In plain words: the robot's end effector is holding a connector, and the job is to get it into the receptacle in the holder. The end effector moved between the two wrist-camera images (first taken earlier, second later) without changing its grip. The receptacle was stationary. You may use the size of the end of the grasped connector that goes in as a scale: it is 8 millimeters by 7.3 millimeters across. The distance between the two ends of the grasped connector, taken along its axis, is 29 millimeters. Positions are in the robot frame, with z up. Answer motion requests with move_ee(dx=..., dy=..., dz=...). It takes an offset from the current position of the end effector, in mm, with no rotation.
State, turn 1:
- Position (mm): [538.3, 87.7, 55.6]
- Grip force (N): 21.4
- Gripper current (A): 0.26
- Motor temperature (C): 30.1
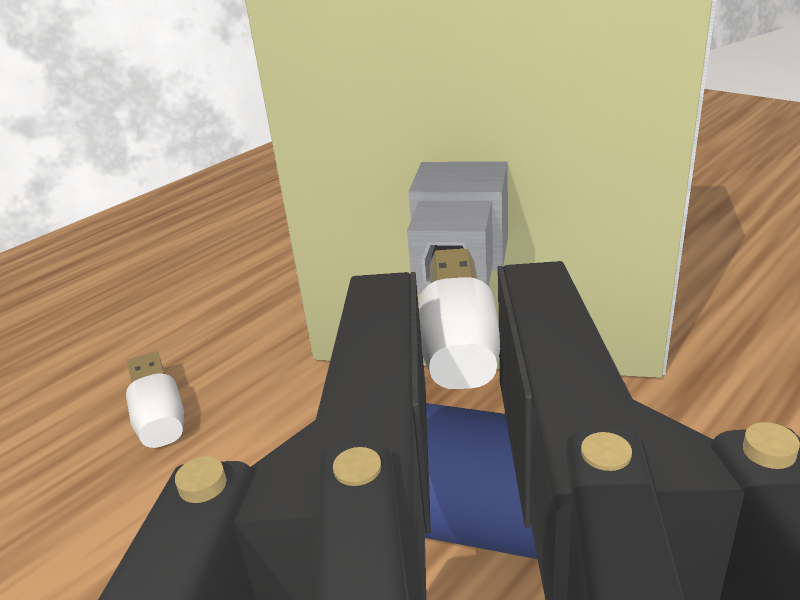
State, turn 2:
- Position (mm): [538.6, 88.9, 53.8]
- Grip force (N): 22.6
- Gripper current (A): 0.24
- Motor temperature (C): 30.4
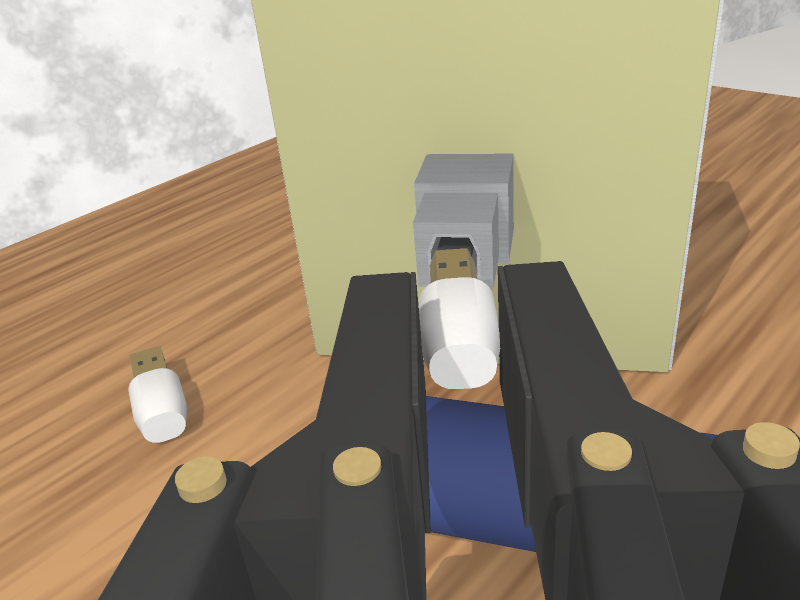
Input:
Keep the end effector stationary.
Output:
move_ee(dx=0.0, dy=0.0, dz=0.0)
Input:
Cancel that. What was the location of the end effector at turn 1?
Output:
[538.3, 87.7, 55.6]
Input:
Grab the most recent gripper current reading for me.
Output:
0.24 A
